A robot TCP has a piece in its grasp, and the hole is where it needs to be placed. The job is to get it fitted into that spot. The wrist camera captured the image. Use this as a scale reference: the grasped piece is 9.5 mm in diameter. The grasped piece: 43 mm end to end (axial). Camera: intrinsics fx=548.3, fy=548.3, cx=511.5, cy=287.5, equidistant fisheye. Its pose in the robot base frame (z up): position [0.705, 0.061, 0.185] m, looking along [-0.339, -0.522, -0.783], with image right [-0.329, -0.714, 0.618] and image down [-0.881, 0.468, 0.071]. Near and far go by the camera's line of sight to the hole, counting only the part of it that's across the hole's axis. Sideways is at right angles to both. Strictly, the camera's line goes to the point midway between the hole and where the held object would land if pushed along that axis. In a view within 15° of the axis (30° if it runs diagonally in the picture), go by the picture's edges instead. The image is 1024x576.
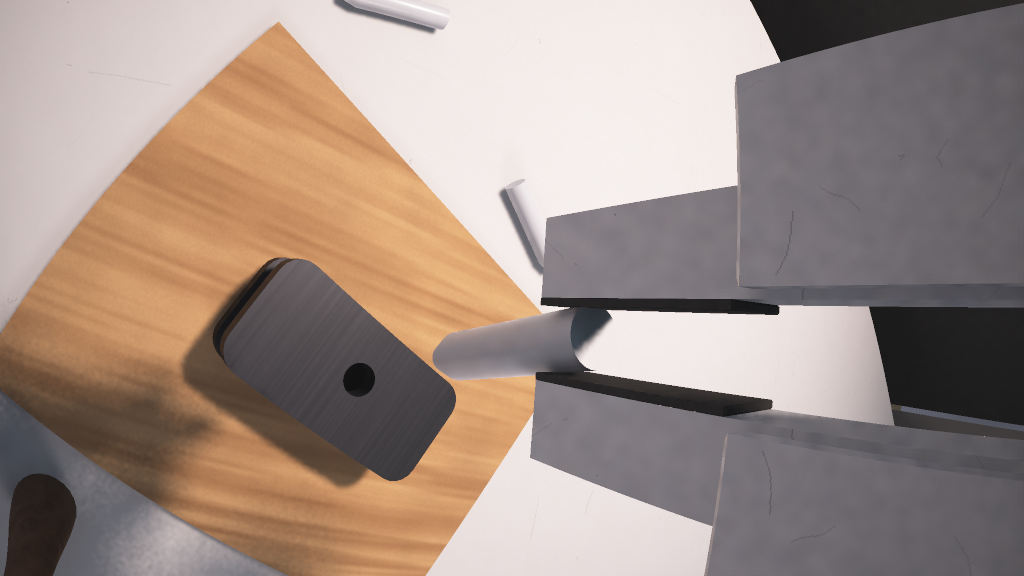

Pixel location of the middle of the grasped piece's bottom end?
[444, 357]
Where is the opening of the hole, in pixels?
[359, 379]
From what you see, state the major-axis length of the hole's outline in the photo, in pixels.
34 px
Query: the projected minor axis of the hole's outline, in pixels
31 px
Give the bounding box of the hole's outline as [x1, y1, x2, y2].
[343, 362, 374, 396]
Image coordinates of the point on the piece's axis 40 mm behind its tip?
[582, 338]
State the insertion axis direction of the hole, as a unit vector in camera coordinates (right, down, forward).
[-0.62, -0.07, 0.78]
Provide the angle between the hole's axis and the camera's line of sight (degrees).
26 deg
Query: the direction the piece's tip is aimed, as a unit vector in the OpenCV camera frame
[-0.59, 0.17, 0.79]
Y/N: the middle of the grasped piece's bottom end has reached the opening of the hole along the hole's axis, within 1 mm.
no
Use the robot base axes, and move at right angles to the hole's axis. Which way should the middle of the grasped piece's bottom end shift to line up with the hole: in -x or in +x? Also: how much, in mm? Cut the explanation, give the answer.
-x, 20 mm
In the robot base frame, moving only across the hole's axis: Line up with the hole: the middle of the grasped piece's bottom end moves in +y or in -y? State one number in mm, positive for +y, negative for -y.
2
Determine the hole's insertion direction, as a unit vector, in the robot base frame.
[0.00, 0.00, -1.00]
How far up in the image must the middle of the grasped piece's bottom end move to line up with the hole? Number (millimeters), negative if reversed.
-14
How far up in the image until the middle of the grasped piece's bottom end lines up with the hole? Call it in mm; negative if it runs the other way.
-14
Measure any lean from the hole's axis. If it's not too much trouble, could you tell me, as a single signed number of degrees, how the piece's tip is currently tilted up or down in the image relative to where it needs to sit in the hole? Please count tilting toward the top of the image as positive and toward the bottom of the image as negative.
-12°
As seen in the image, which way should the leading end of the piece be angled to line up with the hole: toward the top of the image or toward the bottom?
top
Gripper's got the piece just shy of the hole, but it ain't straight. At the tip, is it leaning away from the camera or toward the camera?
Away
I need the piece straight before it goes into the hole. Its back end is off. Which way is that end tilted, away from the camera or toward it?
Toward the camera.
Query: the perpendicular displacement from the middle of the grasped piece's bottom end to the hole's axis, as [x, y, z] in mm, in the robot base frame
[-20.2, 2.4, 0.0]
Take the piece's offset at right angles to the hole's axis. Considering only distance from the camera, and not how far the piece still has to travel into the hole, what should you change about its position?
Move it farther from the camera
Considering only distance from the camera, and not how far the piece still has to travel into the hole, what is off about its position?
It is too close to the camera
